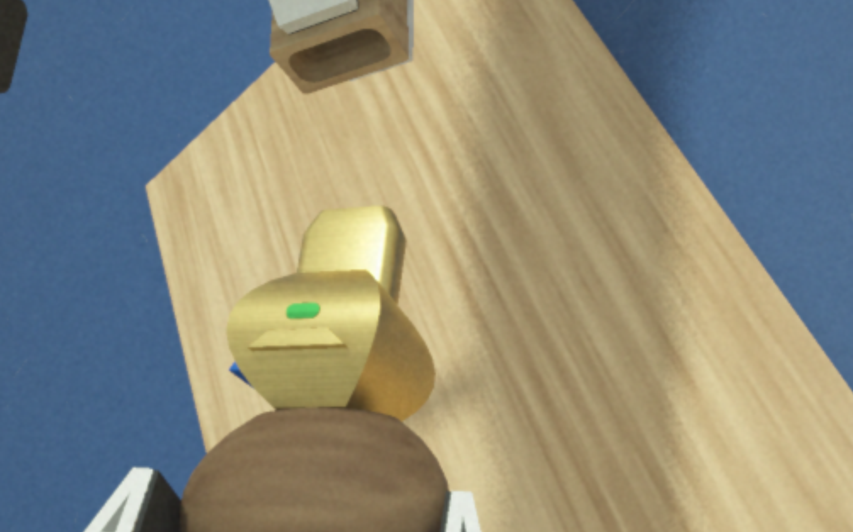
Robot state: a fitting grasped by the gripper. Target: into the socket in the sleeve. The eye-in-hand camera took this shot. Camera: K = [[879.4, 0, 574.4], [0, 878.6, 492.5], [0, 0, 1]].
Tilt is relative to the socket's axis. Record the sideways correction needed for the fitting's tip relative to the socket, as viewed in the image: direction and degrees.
Left, 7°
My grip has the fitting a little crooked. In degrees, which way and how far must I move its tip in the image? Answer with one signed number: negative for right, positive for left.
7°
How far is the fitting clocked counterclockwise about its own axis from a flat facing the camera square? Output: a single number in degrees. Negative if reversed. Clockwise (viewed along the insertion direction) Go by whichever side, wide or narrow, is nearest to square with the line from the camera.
30
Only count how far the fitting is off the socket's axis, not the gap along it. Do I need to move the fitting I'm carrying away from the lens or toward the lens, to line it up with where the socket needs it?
I need to move it toward the lens.
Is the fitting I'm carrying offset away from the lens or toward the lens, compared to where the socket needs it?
It's offset away from the lens.
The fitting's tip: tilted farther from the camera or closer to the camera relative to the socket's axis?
closer
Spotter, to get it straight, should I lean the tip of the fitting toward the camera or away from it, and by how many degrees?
Away from the camera, 4°
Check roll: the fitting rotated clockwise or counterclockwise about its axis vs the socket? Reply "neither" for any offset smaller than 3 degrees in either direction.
clockwise
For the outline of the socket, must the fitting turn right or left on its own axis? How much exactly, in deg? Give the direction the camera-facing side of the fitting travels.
left, 7 degrees
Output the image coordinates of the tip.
(358, 216)
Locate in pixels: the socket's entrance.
(339, 56)
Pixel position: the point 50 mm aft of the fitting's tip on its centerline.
(312, 511)
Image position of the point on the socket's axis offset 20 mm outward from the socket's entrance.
(336, 154)
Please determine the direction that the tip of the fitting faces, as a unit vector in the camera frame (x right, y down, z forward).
[0.07, -0.96, 0.28]
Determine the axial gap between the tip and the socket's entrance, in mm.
27.4 mm
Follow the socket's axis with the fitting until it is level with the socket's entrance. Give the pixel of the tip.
(360, 82)
